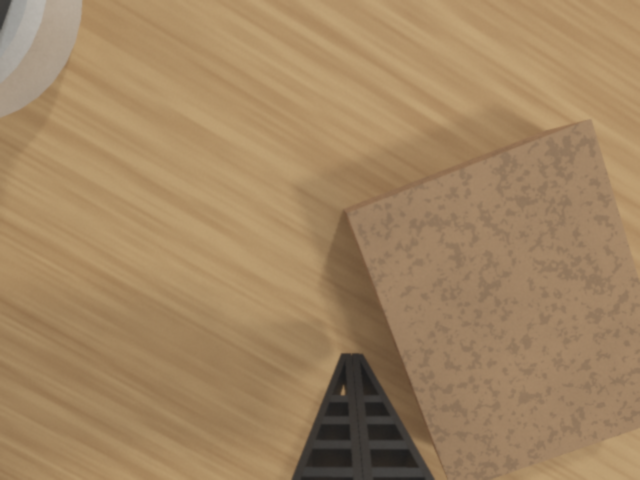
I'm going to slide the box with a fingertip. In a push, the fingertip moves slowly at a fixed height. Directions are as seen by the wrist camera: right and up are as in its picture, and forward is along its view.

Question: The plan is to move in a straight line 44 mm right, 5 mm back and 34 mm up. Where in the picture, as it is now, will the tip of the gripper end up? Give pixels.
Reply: [485, 267]

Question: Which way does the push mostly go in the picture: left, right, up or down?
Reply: right

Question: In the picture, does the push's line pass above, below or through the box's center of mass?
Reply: Above it

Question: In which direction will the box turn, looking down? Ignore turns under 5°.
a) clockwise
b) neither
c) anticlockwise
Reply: a
